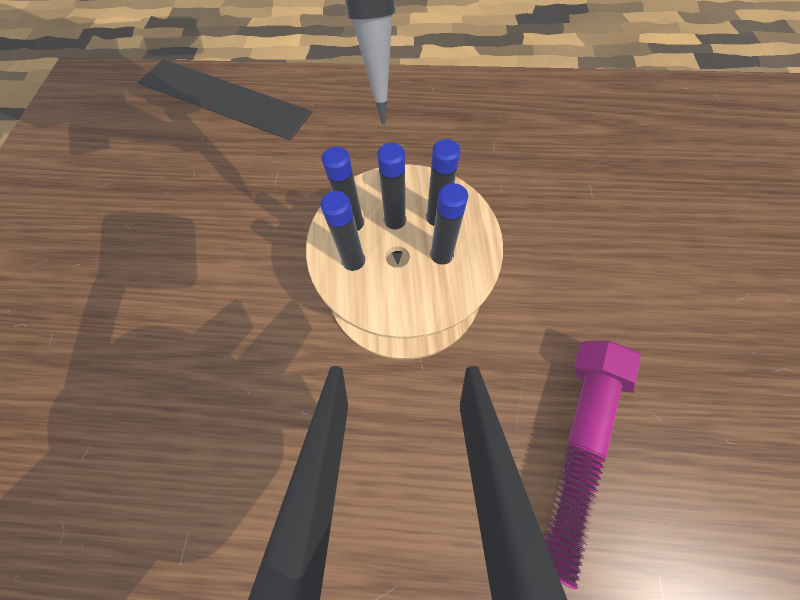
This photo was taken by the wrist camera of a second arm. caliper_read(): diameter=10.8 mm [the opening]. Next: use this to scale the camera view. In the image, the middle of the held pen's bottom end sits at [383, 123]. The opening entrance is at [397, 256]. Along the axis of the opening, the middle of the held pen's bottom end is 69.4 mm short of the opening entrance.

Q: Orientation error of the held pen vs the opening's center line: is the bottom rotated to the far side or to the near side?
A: near side
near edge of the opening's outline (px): [398, 267]
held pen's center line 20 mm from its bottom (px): [372, 20]
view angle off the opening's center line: 29 degrees
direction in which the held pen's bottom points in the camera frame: [0.08, 0.66, 0.74]
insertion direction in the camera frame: [0.02, 0.36, 0.93]
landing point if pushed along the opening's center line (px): [394, 257]
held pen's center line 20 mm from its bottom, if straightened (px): [376, 35]
